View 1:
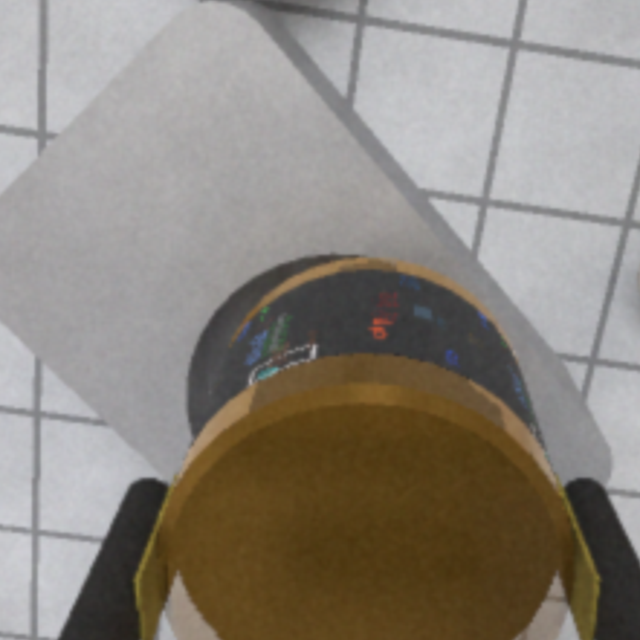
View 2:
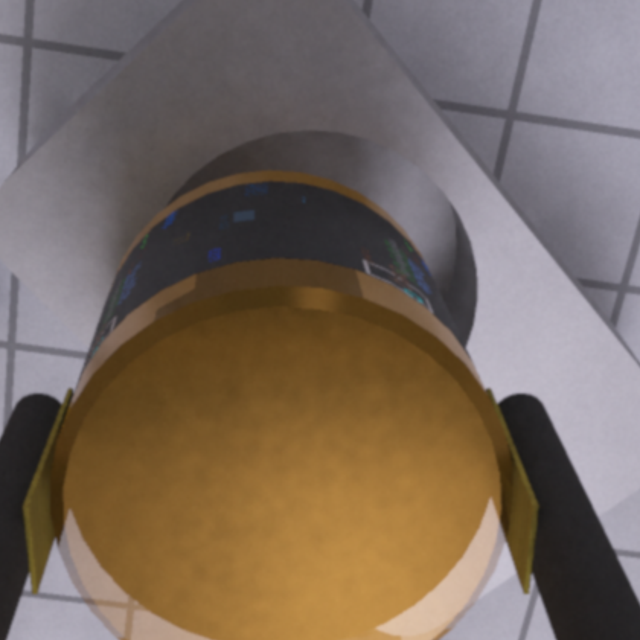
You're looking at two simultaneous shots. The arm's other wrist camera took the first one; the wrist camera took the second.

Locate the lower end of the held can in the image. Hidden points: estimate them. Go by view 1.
(370, 405)
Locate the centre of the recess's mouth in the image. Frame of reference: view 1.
(338, 406)
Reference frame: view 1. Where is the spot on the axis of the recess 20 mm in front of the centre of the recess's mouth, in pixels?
(336, 442)
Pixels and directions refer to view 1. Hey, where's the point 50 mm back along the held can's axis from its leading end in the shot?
(366, 523)
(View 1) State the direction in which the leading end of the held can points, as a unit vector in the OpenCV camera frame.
[0.02, -0.46, 0.89]
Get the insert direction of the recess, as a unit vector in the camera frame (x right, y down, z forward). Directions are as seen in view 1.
[0.00, -0.44, 0.90]
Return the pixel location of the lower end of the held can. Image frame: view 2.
(272, 334)
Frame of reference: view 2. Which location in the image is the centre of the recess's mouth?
(308, 300)
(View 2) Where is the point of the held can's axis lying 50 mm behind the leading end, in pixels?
(279, 451)
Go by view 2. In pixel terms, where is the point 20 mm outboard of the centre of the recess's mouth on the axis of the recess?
(311, 340)
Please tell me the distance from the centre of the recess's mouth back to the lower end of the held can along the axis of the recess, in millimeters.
8.5 mm
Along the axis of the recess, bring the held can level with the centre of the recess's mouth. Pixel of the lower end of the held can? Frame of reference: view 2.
(272, 317)
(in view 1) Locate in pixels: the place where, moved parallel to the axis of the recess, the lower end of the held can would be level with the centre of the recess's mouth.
(370, 390)
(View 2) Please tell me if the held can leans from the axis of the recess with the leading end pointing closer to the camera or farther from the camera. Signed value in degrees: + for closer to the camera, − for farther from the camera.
-2
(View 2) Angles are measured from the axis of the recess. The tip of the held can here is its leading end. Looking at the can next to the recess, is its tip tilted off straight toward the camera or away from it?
Its tip is tilted off away from the camera.
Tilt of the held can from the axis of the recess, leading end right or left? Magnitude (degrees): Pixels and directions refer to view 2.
Left, 1 degree
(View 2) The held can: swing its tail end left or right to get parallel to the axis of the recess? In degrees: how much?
Left, 1 degree
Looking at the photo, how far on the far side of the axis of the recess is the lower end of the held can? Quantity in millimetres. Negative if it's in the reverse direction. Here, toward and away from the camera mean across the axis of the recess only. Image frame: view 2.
3.1
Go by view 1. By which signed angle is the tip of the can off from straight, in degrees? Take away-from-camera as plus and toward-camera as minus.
-2°
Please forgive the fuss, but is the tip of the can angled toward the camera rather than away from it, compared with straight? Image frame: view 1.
Yes
